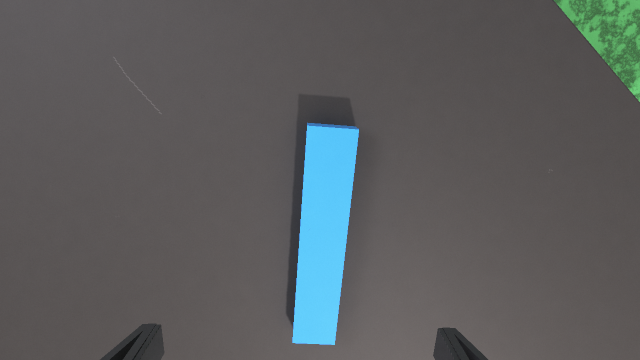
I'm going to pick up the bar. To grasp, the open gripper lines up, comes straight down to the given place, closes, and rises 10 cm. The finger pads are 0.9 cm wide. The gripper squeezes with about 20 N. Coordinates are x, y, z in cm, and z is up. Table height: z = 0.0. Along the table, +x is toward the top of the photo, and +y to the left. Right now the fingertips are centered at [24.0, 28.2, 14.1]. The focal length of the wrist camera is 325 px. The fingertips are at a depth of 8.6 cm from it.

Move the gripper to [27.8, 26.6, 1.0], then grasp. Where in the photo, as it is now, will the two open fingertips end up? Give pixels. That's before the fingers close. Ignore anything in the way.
[273, 127] and [389, 131]

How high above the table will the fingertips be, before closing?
1.0 cm

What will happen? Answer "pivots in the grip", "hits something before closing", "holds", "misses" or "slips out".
holds
